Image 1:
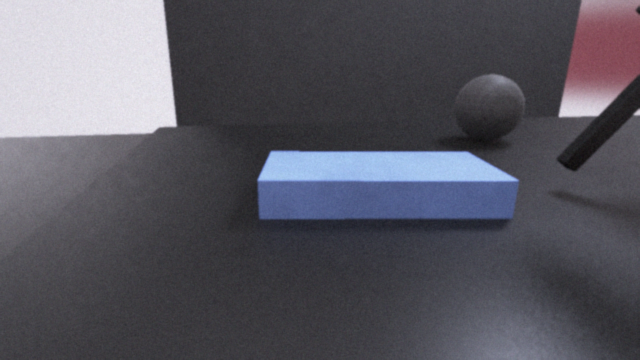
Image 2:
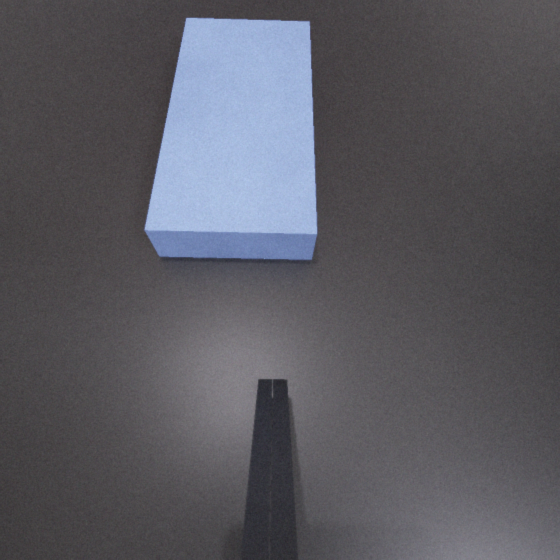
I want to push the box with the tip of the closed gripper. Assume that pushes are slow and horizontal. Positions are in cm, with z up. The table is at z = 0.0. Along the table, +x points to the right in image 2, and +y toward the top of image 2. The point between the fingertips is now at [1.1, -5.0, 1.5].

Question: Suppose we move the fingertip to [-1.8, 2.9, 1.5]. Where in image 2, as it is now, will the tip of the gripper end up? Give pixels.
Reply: [203, 193]

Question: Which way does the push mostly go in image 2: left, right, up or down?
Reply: up

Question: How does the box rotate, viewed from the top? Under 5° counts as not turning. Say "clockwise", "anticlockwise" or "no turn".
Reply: clockwise

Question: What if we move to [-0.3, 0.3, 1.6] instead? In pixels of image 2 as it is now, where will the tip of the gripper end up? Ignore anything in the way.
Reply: [235, 247]

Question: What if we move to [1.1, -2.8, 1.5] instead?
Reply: [273, 328]

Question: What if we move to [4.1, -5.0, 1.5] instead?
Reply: [366, 392]
